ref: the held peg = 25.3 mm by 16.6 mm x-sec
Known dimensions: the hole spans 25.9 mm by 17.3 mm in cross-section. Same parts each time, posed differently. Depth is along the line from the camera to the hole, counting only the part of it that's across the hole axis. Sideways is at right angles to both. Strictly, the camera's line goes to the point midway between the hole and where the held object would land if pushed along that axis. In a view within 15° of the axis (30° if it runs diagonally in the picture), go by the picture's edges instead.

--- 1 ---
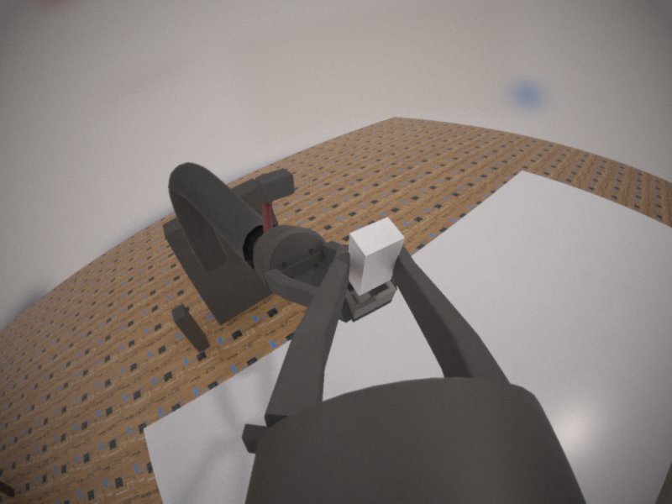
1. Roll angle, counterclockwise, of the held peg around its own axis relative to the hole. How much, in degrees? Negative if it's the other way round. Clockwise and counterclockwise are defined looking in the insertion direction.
0
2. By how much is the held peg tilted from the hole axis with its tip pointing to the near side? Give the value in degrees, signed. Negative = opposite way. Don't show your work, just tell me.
0
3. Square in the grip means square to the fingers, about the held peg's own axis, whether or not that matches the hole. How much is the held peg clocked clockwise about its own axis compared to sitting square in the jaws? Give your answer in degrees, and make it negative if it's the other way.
-30
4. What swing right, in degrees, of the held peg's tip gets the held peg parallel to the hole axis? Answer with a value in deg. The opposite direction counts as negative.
0
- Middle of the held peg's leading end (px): (368, 278)

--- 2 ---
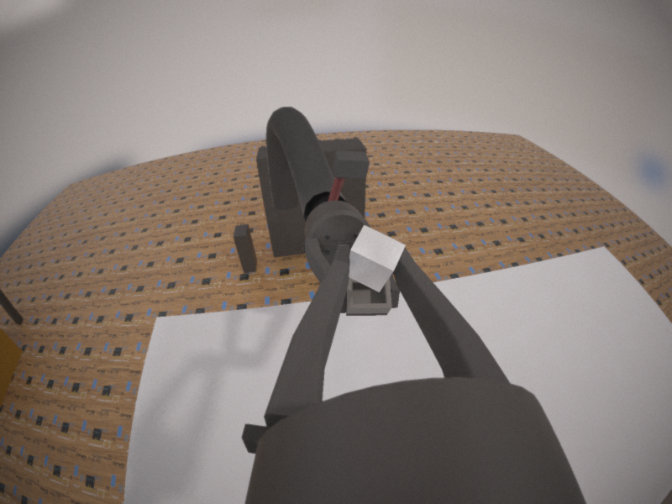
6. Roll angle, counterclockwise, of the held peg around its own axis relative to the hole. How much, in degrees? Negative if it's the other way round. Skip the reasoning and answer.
-28
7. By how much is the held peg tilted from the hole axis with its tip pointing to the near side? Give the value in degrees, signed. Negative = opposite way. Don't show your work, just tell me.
-6
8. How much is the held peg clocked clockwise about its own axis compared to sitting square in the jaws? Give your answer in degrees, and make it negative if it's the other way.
+25
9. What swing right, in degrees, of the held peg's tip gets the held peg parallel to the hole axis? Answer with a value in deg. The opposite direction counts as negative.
+2
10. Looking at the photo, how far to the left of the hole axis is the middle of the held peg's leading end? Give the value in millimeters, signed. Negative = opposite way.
+5.0
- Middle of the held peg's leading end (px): (367, 273)

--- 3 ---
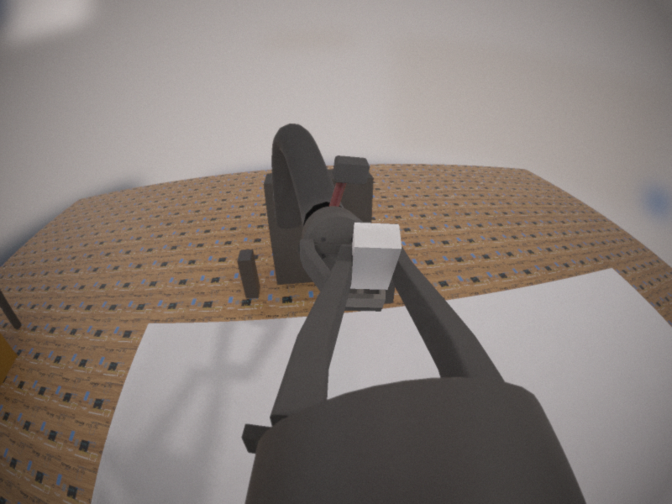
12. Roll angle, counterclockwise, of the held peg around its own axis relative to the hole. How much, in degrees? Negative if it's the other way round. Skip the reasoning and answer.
0
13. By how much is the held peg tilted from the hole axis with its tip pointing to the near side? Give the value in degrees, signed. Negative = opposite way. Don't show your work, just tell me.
0
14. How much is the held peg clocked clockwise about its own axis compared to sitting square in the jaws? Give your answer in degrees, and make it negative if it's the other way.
0
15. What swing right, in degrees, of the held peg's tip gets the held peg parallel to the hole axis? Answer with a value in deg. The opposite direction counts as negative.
0
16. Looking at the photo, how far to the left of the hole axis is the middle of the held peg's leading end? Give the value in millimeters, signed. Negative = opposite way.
-4.6
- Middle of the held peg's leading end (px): (368, 278)

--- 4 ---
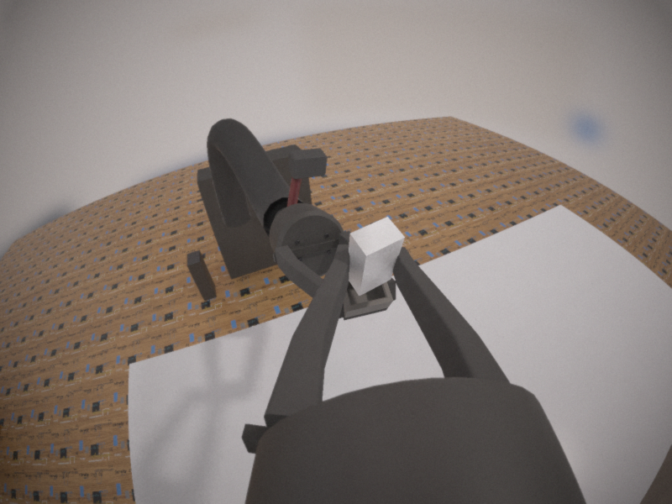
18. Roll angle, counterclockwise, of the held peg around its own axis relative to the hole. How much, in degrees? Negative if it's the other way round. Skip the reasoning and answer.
+15
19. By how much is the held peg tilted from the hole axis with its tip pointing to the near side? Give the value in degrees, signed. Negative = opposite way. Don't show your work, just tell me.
+3
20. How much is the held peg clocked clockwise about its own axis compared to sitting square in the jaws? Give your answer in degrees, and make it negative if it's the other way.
-31
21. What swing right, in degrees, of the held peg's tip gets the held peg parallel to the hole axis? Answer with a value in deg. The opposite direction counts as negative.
-5
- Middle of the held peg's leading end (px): (368, 278)

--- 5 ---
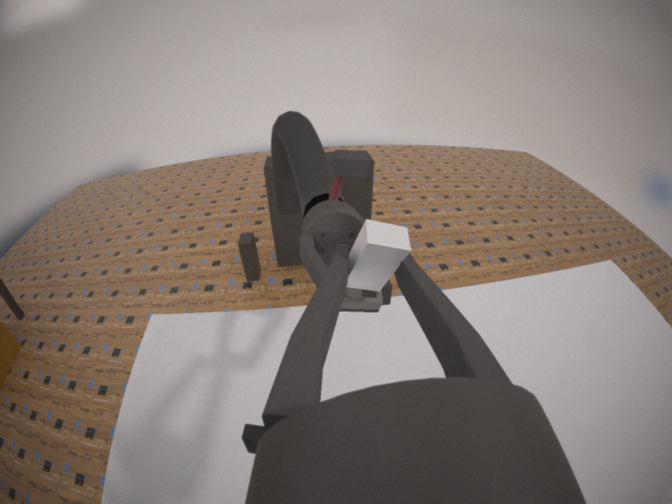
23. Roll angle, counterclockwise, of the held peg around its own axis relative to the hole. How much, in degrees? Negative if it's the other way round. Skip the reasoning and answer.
0
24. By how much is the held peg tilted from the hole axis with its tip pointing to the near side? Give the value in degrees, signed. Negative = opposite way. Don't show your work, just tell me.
+9
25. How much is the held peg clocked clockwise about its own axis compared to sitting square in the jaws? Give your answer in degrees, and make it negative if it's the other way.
-1
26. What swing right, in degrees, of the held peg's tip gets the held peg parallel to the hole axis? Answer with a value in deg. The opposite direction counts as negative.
+12
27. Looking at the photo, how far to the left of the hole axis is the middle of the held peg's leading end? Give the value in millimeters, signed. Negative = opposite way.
-0.6
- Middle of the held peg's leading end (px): (361, 278)

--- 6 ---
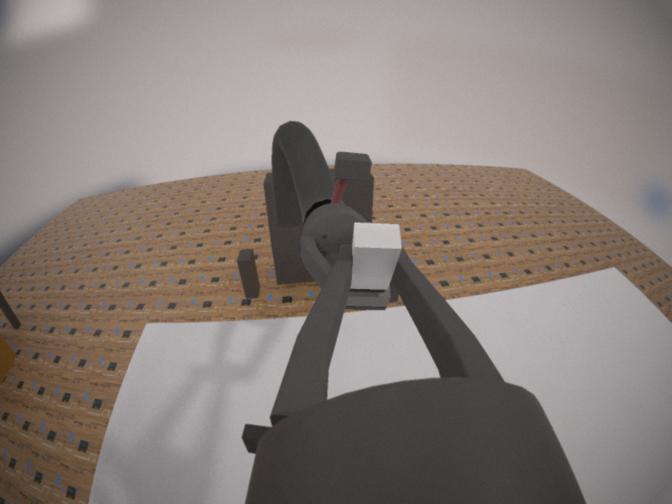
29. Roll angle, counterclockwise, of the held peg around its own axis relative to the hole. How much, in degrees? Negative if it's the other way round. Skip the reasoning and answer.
0
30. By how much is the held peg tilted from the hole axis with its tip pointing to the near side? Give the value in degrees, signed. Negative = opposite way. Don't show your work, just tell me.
0
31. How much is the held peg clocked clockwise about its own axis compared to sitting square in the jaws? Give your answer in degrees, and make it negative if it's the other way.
0
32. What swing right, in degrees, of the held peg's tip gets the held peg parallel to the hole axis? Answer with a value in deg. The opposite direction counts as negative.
0
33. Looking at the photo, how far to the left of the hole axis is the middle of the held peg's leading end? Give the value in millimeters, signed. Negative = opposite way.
-2.3
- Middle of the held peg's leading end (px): (368, 278)

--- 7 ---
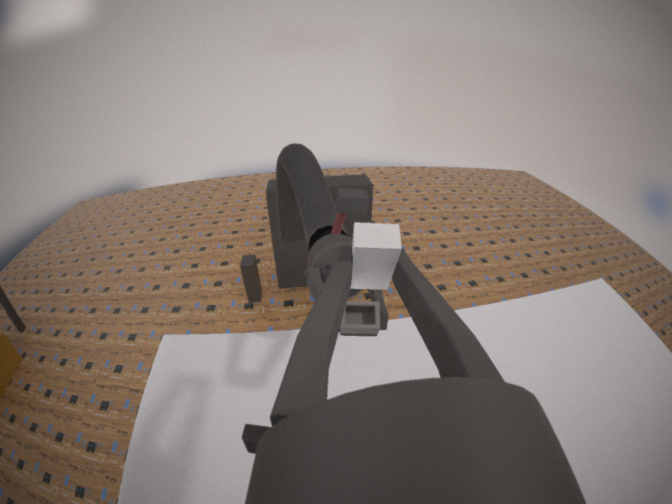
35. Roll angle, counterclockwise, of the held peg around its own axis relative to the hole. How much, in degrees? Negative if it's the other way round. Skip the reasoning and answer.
0
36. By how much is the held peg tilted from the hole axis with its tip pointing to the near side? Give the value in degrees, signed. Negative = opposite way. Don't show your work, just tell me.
0
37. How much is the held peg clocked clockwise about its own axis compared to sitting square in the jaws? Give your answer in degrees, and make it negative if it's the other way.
0
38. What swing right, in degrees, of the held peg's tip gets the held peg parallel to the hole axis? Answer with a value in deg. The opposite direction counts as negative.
0
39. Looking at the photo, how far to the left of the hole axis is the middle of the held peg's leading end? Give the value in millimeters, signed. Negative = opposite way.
0.0
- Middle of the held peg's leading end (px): (368, 278)
